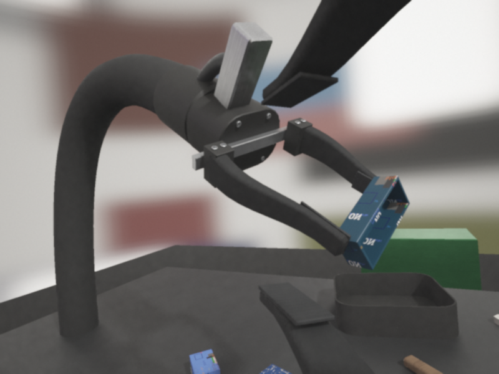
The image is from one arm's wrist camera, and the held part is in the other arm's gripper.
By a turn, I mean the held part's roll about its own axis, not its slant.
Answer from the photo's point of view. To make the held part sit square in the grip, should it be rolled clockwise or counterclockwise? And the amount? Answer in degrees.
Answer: clockwise, 21°
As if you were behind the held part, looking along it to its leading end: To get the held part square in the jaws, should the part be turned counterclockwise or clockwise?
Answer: counterclockwise
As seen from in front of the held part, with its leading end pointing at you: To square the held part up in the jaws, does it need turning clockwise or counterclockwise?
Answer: clockwise
